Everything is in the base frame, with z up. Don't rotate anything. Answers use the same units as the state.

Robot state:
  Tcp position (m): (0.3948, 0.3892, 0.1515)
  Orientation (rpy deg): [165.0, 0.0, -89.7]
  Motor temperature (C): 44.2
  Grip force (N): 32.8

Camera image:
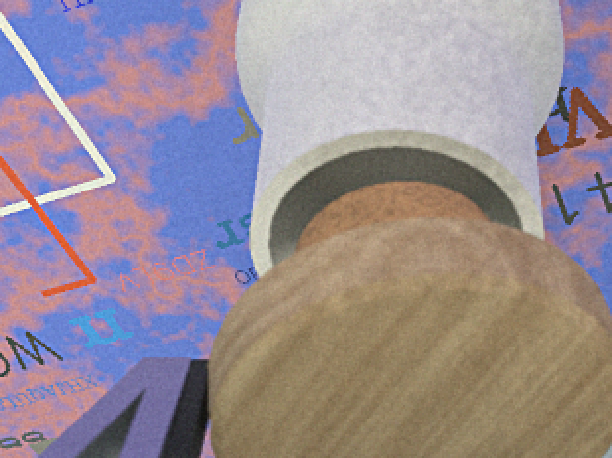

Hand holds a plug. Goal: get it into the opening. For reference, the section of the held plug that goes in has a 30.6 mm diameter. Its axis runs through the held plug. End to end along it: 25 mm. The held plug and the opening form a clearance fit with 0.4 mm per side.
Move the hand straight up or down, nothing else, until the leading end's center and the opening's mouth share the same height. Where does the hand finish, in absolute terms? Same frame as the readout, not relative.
(0.3948, 0.3892, 0.1427)
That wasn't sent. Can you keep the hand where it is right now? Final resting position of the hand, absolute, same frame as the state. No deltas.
(0.3948, 0.3892, 0.1515)
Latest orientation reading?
[165.0, 0.0, -89.7]
